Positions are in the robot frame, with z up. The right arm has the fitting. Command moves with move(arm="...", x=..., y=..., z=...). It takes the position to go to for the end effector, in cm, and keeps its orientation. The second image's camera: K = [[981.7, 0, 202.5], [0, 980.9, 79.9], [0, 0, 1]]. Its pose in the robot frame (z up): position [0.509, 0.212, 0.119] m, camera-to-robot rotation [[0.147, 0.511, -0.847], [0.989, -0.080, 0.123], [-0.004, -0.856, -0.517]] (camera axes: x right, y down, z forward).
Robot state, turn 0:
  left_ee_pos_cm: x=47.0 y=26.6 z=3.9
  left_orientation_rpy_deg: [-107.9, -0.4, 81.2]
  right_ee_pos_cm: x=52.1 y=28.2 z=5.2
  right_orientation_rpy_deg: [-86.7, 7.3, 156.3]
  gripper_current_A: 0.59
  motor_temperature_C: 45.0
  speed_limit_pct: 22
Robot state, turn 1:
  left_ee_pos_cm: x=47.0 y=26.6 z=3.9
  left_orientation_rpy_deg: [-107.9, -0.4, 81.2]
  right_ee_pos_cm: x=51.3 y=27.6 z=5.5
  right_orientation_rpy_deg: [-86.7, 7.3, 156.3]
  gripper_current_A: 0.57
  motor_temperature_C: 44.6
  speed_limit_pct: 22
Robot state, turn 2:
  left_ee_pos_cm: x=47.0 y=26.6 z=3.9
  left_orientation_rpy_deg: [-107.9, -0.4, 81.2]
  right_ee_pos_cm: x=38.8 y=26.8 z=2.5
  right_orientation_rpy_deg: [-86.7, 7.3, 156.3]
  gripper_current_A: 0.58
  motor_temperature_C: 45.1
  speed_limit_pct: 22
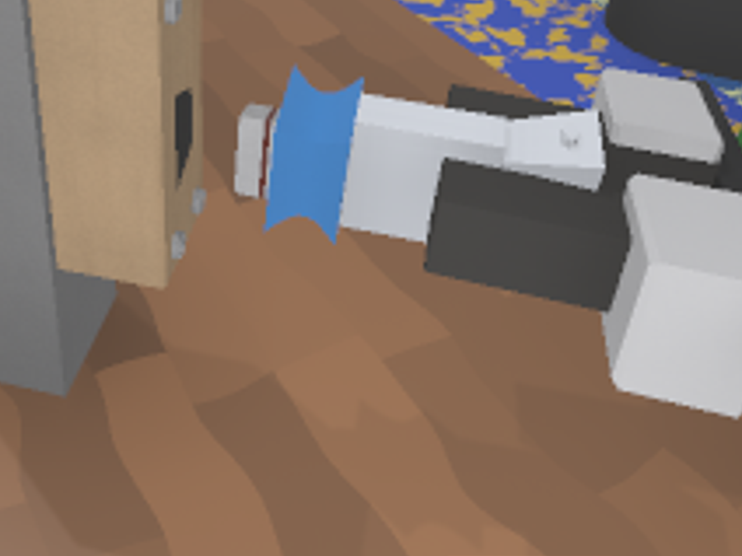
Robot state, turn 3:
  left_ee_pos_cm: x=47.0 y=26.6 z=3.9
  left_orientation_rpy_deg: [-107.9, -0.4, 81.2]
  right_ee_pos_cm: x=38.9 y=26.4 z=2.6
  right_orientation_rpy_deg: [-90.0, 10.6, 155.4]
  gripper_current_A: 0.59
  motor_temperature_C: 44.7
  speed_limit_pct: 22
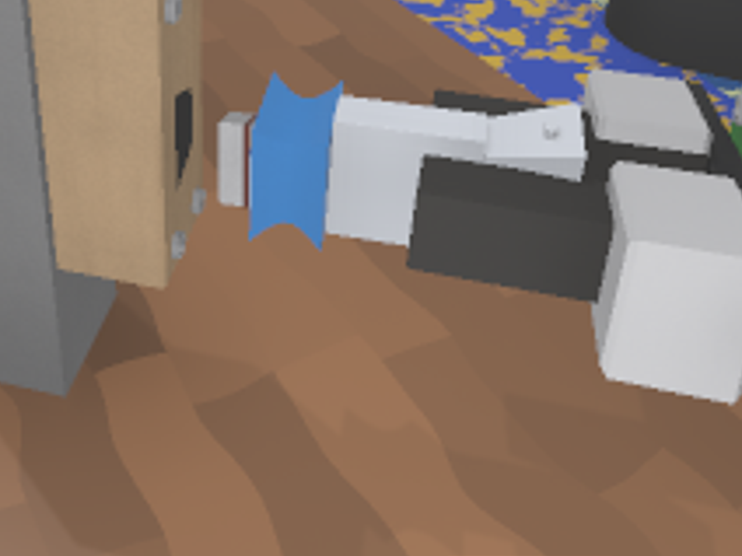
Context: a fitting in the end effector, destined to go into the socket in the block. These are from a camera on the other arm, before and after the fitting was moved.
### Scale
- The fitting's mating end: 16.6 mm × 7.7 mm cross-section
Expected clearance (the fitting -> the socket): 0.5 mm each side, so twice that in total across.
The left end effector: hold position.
move(arm="left", x=47.0, y=26.6, z=3.9)
